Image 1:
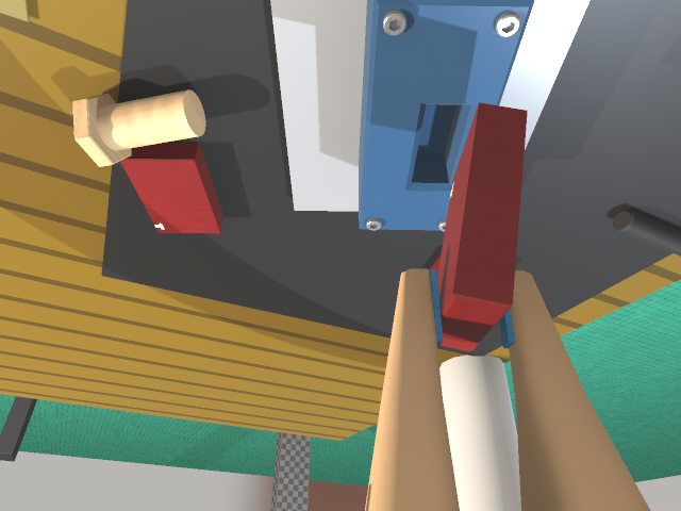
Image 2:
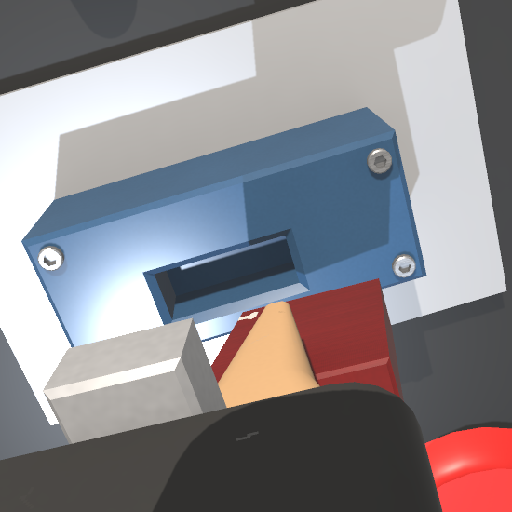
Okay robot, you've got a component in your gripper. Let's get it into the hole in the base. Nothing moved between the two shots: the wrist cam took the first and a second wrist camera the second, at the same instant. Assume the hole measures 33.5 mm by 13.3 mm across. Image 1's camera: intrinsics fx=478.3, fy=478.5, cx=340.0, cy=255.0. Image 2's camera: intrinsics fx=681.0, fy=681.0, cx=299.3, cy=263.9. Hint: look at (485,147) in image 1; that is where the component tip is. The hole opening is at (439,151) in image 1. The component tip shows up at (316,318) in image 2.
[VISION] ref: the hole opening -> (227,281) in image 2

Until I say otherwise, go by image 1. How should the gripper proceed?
Swing the component's tail end 14 degrees right and 3 degrees toward the camera, pivoting on its tip. Shift the component 13.2 mm left and 15.0 mm away from the camera. Then slide it straight in.

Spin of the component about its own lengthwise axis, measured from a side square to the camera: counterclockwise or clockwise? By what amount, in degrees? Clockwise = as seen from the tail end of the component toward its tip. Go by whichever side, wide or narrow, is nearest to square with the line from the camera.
clockwise, 10 degrees

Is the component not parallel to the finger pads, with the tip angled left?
no
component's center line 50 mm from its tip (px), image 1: (464,320)
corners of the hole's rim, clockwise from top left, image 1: (426,108), (472,109), (449,187), (411,186)
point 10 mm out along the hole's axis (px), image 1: (442,174)
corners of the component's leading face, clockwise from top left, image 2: (246,313), (376,281), (387,323), (259,354)
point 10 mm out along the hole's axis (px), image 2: (228,298)
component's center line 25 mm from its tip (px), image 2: (309,356)
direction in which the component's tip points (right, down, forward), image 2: [0.08, -0.21, 0.97]
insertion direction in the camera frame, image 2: [-0.10, -0.37, 0.92]
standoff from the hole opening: 17.8 mm
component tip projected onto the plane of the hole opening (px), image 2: (307,286)
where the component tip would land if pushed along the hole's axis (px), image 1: (476,104)
